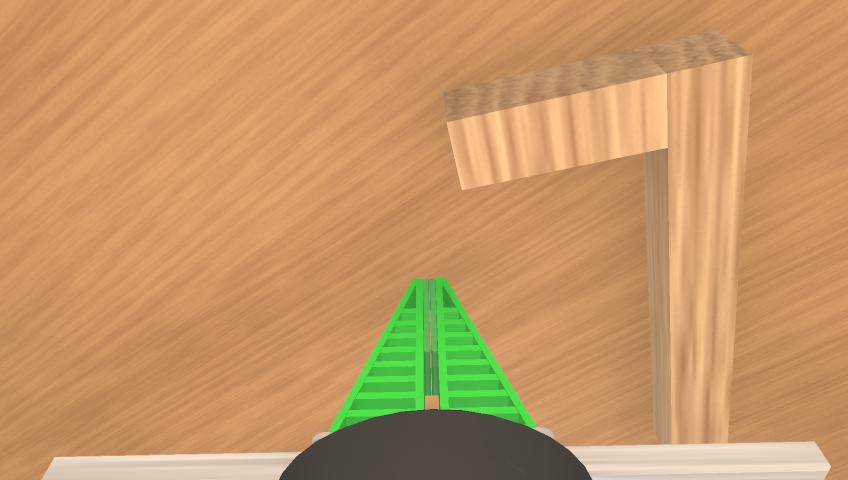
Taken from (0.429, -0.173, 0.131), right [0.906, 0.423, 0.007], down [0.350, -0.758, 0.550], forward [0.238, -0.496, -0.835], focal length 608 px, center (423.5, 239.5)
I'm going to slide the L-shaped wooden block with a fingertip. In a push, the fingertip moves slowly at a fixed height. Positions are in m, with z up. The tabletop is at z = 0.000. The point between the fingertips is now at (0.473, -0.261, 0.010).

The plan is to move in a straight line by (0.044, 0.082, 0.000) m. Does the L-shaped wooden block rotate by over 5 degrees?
Yes.

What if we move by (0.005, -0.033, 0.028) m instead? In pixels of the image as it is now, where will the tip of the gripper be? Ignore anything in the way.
(394, 475)
